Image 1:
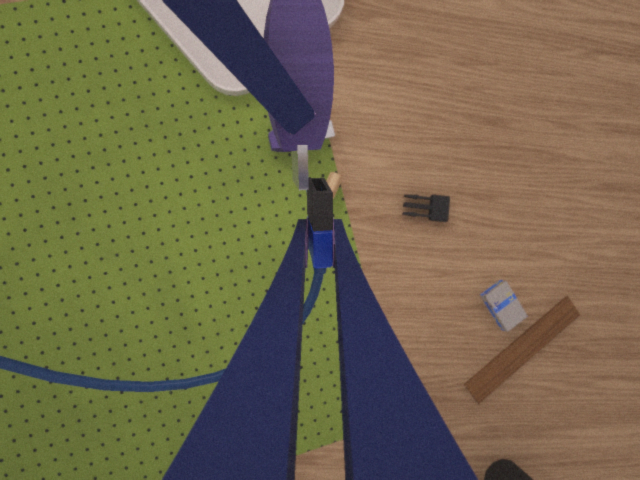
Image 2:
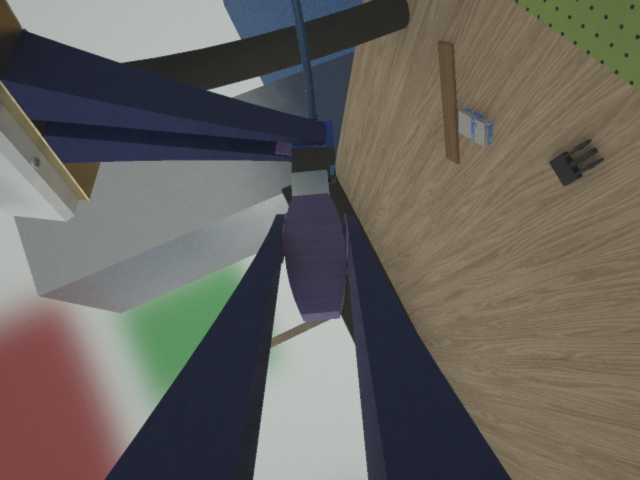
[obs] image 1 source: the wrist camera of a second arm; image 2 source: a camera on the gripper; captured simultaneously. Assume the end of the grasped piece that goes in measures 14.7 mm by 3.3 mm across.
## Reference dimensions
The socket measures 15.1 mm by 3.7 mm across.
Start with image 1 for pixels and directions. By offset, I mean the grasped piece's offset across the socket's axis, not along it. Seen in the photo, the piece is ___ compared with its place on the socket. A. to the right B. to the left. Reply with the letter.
B
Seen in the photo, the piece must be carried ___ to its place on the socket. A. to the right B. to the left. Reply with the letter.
A
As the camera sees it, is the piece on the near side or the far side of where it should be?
the near side
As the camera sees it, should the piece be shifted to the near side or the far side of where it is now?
the far side
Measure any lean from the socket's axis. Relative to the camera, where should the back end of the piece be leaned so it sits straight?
Toward the camera
